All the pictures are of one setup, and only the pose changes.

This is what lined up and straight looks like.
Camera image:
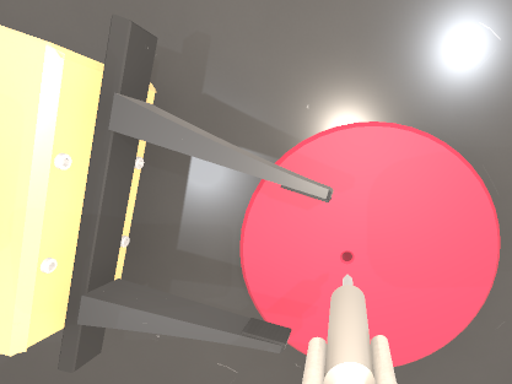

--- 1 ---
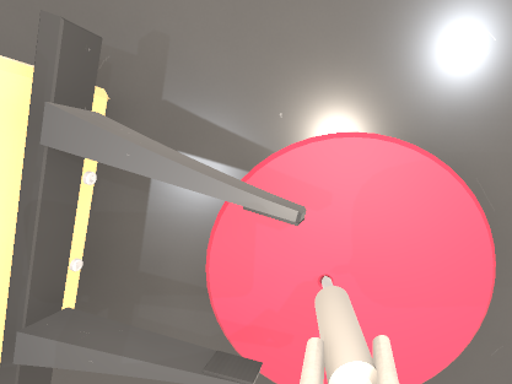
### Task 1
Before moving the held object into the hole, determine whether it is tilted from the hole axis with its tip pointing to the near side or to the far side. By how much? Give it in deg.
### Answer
far side, 1 deg
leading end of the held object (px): [325, 276]
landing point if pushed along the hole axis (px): [325, 272]
